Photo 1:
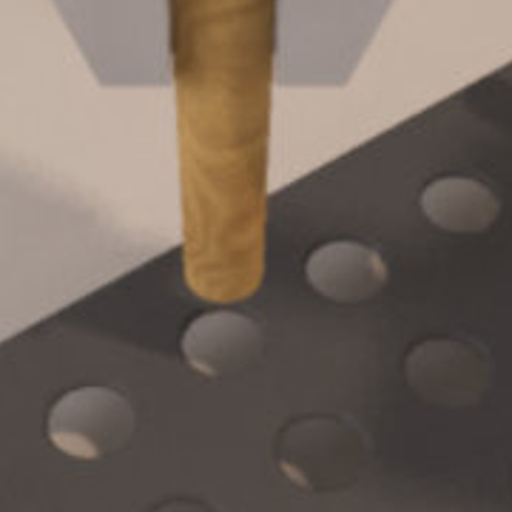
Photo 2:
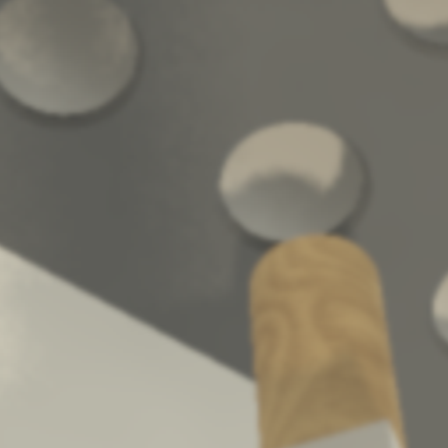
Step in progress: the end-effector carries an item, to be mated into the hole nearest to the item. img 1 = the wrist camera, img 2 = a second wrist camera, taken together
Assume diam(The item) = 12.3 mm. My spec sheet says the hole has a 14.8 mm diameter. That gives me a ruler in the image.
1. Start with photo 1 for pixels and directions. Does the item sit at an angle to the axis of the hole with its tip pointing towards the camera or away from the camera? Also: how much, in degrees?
0°
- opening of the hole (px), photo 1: (223, 338)
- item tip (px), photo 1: (223, 271)
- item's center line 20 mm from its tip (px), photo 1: (223, 173)
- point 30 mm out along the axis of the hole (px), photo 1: (223, 213)
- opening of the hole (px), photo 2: (292, 189)
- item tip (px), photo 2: (314, 289)
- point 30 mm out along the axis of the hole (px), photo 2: (310, 363)
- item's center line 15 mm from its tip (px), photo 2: (325, 384)
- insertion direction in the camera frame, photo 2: [-0.03, -0.58, 0.81]
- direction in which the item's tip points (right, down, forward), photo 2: [-0.02, -0.58, 0.81]
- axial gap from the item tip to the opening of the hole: 18.6 mm
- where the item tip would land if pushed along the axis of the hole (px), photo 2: (302, 186)
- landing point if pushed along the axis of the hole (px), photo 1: (223, 344)
